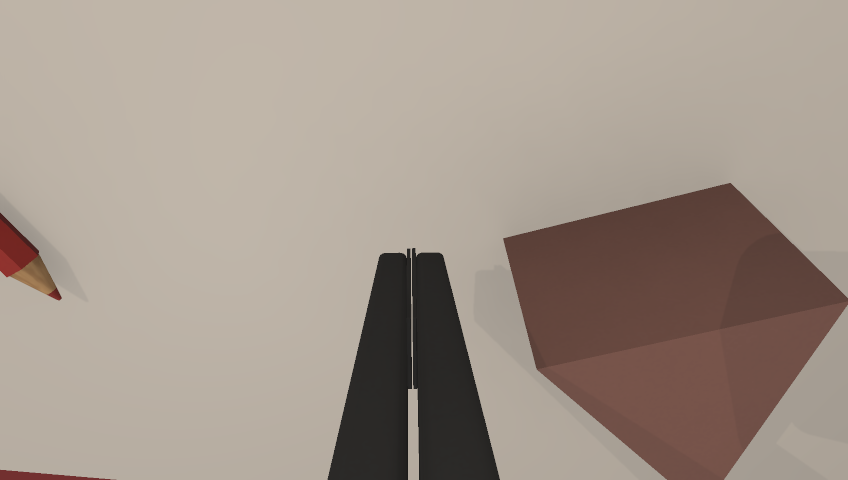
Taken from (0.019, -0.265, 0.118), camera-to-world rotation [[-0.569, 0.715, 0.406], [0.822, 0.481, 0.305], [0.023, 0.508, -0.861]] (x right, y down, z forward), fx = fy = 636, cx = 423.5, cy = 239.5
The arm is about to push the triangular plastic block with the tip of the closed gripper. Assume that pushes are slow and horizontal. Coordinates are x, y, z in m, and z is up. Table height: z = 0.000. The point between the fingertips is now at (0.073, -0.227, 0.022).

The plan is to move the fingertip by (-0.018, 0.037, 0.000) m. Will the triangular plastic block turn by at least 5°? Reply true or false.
true

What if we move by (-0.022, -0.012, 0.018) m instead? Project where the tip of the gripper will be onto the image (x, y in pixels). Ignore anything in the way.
(428, 200)

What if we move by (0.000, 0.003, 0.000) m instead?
(423, 288)

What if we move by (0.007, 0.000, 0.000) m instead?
(390, 307)
